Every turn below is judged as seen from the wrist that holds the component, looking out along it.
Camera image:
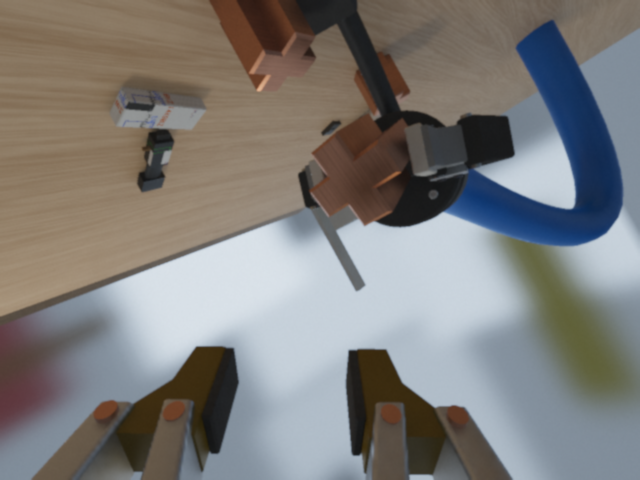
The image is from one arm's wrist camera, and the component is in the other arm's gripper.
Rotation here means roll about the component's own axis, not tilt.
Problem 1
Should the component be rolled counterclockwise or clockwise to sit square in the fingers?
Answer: Counterclockwise
